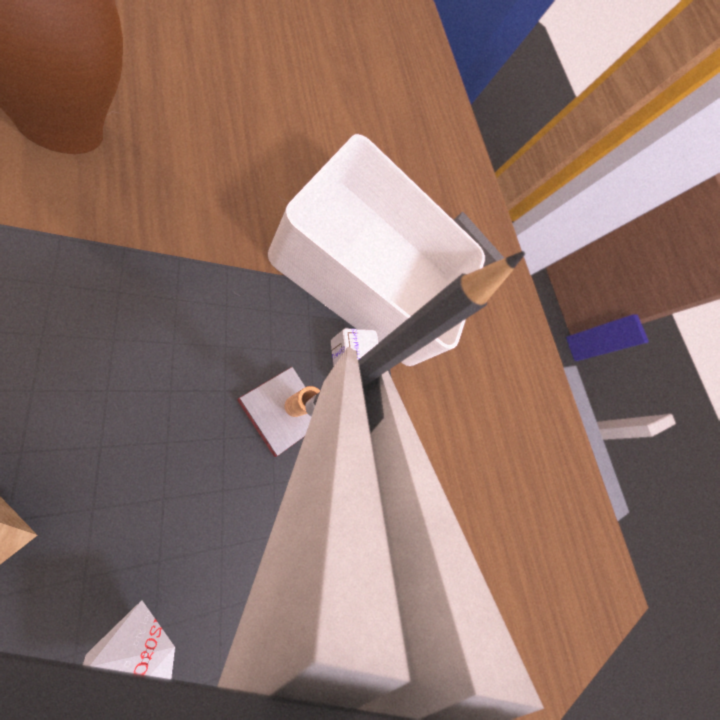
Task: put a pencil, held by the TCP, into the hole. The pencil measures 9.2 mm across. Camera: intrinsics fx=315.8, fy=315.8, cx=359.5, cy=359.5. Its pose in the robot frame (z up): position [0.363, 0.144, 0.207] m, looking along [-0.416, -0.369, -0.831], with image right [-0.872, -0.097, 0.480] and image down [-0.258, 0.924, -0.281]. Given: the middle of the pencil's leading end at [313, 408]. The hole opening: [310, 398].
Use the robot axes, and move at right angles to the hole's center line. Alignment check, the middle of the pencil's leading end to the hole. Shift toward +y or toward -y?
-y
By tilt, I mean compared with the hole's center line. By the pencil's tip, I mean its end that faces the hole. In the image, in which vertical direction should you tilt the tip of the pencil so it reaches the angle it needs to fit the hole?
Up
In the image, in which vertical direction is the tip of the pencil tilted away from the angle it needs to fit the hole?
Down
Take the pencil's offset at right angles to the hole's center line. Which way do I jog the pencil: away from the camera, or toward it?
away
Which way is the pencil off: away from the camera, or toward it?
toward
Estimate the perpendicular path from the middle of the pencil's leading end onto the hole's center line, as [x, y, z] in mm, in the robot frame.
[-1.5, -7.1, 0.6]
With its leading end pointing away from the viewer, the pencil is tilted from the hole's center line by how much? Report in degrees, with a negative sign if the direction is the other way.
-7
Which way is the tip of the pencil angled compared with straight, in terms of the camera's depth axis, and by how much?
Toward the camera, 7°
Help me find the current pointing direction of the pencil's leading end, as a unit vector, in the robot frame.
[-0.03, 0.10, -0.99]
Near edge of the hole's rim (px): [302, 402]
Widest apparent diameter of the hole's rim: 18 px
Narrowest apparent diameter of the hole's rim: 18 px
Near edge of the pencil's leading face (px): [307, 411]
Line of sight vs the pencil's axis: 25°
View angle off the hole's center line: 17°
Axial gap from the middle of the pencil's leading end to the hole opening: 14 mm
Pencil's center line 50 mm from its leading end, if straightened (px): [353, 394]
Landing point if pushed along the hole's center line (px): [305, 411]
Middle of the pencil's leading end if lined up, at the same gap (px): [318, 395]
